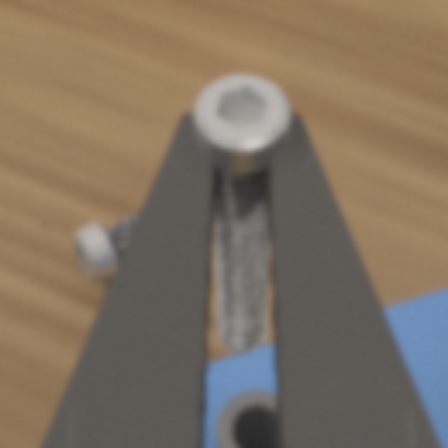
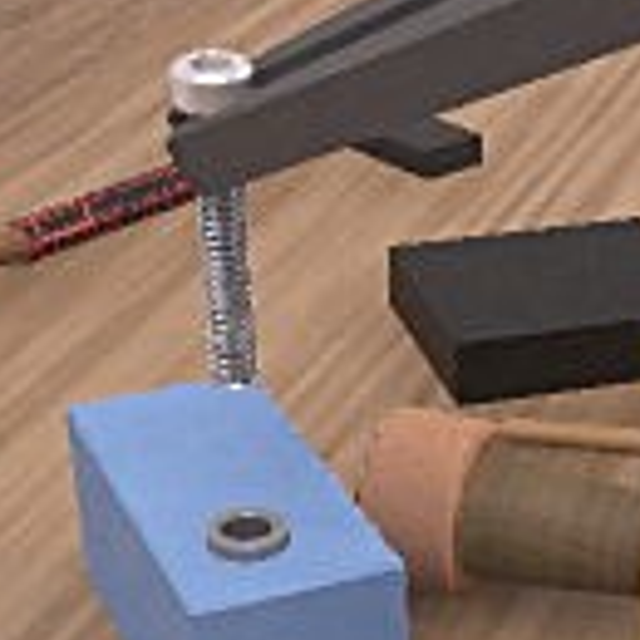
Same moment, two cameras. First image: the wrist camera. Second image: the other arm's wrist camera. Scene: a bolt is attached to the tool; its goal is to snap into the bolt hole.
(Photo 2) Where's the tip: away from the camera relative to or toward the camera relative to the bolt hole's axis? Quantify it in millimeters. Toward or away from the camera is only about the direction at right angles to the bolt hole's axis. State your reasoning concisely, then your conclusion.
Photo 2: tip at (234, 379), bolt hole at (247, 525)
Photo 1: tip at (242, 331), bolt hole at (258, 429)
Let g be the gap along the axis, d the offset away from photo 2's camera, and s the offset to the right in photo 2
s ≈ -0.1 mm
In photo 2 it looks 18.3 mm out along the axis: 0.86 g + 0.5 d = 18.3
In photo 1 it looks -3.3 mm across the axis (right is positive): 0.98 d + 0.19 s = -3.3
Solving: g = 23.2 mm, d = -3.3 mm
Answer: toward, 3.3 mm
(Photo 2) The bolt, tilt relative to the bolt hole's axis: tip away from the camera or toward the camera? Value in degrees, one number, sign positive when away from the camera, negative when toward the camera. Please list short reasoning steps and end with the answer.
Tip at (234, 379)
30 mm back along its center line: (217, 151)
If it were straight, that would be at (216, 146)
The difference has a component of 4.8 px toward the camera
At about 3.03 px/mm, that's 4.8 / 3.03 = 1.6 mm
Its tail end leans asin(1.6 / 30) = 3° that way, so its tip points away from the camera
Answer: 3
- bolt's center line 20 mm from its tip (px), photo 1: (242, 231)
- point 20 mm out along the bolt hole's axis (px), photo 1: (268, 346)
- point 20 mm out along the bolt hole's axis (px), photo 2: (236, 390)
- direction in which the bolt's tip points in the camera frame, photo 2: [-0.03, 0.79, 0.62]
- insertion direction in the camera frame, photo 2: [-0.02, 0.82, 0.57]
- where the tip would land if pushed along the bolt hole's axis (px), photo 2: (247, 538)
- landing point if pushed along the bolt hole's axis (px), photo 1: (232, 429)
